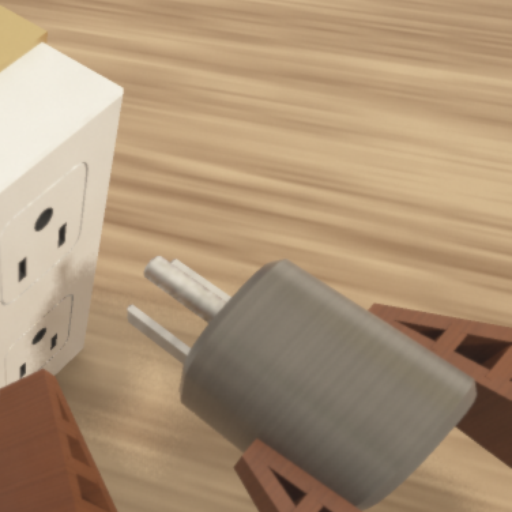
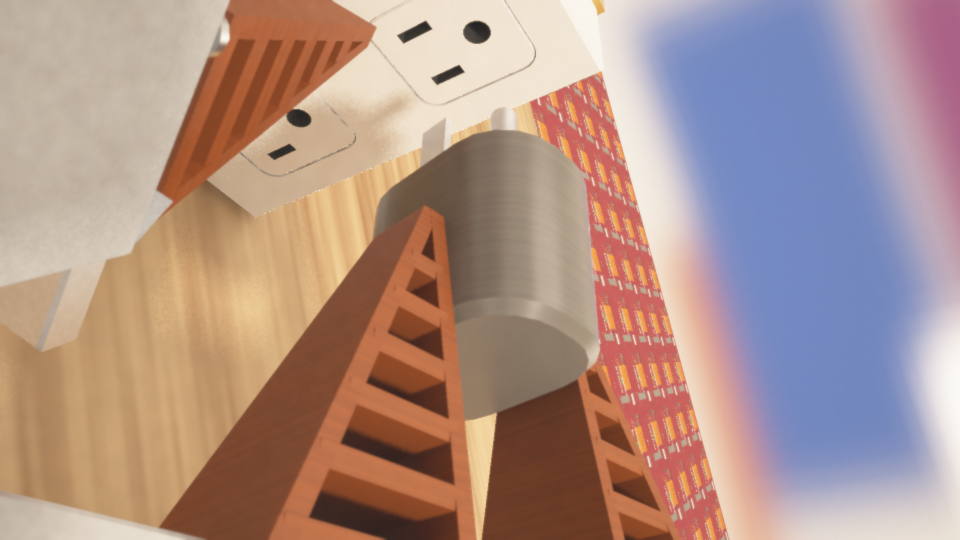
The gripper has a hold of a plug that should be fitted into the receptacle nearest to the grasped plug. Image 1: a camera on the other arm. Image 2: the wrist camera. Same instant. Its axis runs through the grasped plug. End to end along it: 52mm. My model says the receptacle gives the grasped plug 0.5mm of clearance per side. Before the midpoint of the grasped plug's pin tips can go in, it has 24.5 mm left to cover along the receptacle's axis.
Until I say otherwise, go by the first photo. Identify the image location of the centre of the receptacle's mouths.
[43, 237]
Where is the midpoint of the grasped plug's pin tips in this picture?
[150, 278]
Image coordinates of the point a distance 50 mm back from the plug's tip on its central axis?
[391, 453]
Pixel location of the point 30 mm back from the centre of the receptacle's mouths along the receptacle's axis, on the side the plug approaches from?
[156, 320]
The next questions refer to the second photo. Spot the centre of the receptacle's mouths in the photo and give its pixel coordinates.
[452, 44]
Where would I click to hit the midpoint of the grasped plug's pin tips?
[480, 131]
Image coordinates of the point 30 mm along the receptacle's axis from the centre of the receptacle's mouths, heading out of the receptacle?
[447, 149]
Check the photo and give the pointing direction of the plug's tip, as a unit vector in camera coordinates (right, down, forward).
[0.02, -0.80, 0.59]
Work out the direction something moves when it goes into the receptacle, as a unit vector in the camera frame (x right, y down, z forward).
[0.01, -0.82, 0.58]
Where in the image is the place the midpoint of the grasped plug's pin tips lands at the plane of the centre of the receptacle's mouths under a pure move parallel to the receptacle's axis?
[481, 47]
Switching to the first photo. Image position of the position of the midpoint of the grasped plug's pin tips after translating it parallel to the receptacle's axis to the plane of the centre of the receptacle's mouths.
[55, 212]
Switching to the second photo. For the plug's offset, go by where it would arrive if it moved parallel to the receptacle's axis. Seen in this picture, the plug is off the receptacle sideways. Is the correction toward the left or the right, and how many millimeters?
Toward the left, 6 mm
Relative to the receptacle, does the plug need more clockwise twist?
Yes.
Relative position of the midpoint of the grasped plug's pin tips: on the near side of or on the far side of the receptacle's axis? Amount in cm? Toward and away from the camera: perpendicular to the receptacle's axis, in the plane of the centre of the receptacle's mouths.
0.0 cm
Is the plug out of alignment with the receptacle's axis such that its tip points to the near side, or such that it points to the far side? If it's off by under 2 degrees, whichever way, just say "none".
none
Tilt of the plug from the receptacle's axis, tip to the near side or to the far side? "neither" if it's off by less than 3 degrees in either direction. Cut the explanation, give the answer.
neither
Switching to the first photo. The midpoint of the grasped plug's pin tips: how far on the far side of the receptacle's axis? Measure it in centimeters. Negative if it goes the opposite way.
-0.2
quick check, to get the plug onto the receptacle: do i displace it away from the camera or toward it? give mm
away from the camera, 2 mm
